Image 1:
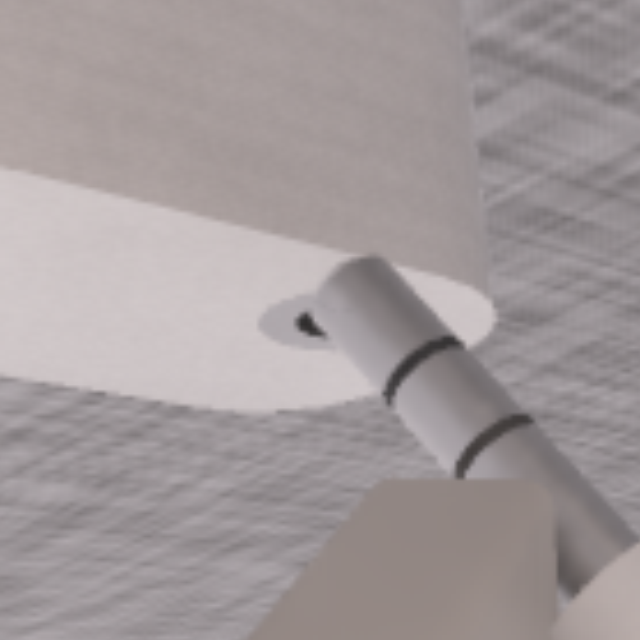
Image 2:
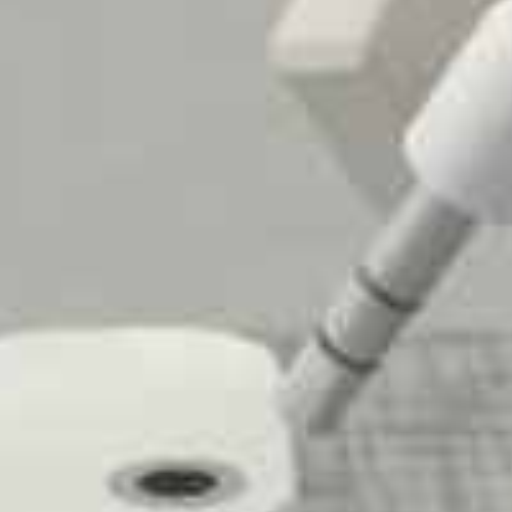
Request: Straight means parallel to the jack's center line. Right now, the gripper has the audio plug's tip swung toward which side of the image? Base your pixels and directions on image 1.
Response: Left
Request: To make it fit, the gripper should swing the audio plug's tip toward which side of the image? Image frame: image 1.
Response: Right
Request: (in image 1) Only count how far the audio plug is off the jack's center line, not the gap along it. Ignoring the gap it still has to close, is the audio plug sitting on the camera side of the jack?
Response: Yes
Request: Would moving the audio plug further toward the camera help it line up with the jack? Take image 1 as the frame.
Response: No
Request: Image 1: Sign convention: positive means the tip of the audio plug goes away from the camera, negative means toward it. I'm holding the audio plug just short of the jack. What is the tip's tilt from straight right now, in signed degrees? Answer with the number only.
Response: 13.0
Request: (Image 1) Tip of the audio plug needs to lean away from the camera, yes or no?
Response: No
